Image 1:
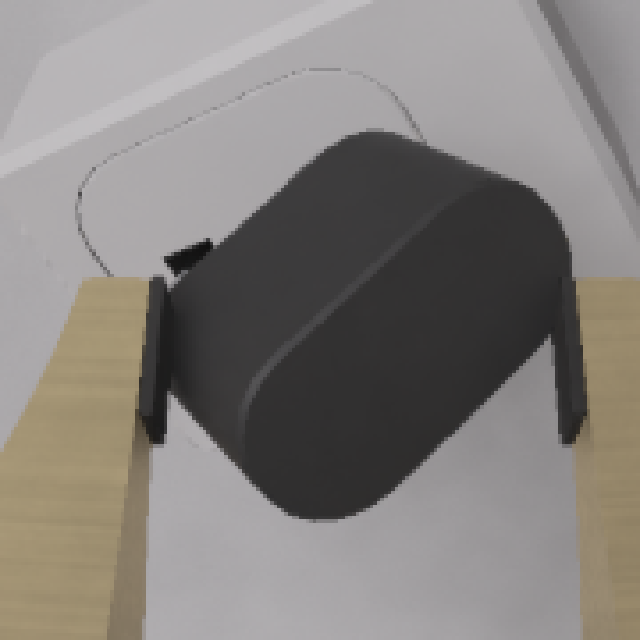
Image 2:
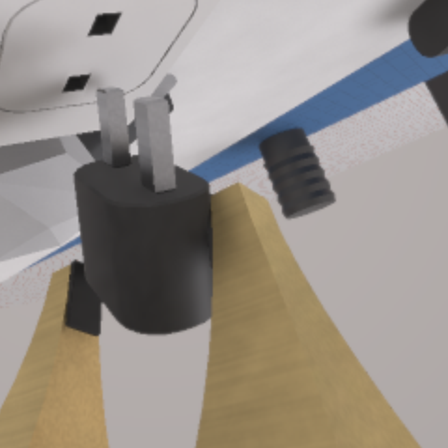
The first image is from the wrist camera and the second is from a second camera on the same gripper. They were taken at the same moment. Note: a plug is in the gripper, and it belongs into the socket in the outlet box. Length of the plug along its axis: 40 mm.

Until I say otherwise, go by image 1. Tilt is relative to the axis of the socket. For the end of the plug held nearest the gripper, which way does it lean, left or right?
right
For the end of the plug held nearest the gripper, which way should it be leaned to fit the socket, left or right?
left
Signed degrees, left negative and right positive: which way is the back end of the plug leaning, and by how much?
+24.8°
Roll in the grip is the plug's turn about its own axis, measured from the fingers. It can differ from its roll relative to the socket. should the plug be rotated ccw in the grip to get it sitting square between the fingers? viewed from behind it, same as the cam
no
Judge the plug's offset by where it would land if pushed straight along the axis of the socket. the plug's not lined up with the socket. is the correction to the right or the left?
to the right
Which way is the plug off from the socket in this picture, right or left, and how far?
Left, 3.0 mm
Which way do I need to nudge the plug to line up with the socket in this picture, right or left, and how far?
Right, 3.0 mm
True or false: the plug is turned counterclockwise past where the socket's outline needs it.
True
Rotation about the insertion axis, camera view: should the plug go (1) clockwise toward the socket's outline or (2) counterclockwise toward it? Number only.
1
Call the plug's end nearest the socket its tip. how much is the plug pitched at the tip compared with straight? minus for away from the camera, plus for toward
-21.1°
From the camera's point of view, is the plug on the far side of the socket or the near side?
The near side
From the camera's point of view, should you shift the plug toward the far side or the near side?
The far side
